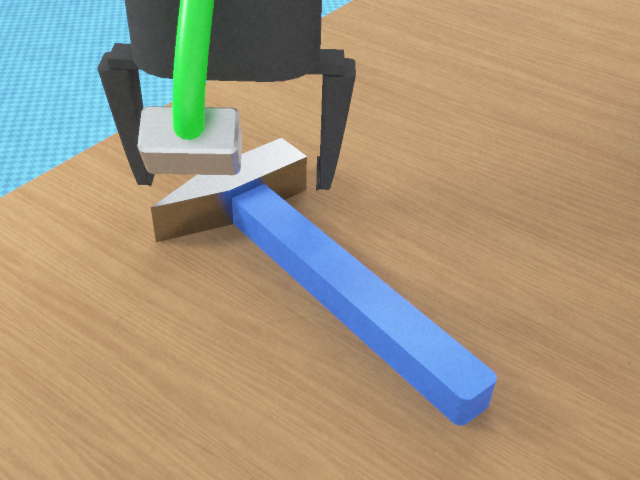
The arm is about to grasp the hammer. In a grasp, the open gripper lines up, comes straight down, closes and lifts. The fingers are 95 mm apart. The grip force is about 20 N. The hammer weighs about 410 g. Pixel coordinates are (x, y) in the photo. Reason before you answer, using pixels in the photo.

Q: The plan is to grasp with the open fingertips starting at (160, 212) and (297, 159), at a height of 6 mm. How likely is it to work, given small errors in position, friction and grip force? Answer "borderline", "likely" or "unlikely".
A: Way in: clear.
The fingers overlap it by 19 mm from their tips.
They meet a corner or a slope.
That's too steep for friction to hold.
Answer: unlikely
